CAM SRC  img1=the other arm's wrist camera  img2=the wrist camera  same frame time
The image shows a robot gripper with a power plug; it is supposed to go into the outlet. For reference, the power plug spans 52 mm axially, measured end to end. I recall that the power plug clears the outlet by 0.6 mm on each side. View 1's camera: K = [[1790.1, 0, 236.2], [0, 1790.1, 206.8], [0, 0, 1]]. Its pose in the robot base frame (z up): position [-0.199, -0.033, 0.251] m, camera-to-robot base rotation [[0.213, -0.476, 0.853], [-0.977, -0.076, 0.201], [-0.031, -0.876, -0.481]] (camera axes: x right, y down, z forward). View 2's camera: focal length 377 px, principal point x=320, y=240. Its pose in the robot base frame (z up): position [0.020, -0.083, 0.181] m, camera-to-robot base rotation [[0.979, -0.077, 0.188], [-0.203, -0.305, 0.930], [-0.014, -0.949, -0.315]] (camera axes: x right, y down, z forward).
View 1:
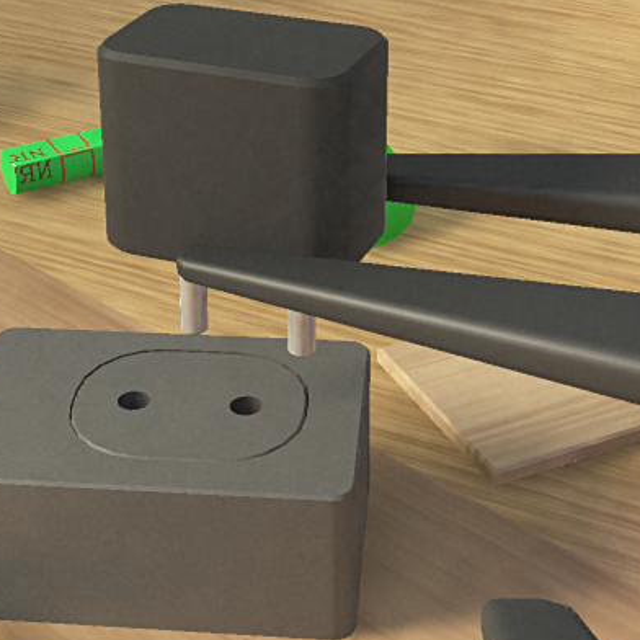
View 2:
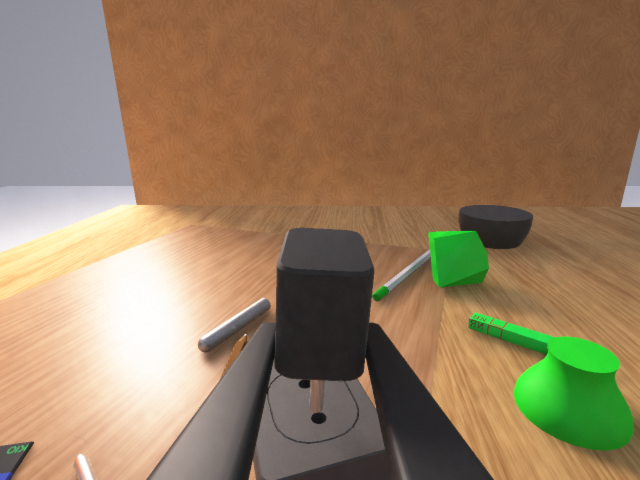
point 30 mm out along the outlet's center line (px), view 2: x=309, y=331
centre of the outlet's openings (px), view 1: x=189, y=403
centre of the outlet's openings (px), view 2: x=311, y=399
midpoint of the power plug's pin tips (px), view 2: x=316, y=389
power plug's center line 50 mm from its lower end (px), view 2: x=324, y=252
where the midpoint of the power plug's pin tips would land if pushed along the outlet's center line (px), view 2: x=316, y=420

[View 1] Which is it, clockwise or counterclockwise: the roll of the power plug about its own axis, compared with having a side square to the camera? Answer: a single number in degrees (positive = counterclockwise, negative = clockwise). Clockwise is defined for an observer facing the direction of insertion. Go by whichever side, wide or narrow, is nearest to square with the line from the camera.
-24.2

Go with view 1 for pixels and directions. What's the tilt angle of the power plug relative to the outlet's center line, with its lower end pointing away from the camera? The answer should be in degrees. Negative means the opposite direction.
-4.0

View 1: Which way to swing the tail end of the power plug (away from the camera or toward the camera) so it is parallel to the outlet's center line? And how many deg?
toward, 4.0 degrees
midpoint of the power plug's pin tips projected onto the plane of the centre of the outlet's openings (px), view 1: x=250, y=409
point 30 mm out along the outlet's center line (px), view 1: x=181, y=248

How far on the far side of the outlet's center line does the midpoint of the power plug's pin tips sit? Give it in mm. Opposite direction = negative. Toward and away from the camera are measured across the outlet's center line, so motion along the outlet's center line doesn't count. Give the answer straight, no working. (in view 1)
-2.5

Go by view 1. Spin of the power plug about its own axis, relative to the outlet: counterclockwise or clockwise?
clockwise
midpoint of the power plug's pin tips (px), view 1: x=247, y=341
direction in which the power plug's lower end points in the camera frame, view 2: [-0.06, 0.95, 0.30]

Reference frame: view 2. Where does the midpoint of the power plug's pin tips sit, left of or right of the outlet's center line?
right

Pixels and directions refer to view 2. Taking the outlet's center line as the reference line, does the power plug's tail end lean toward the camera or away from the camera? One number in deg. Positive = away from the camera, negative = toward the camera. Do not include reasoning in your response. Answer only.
0.8
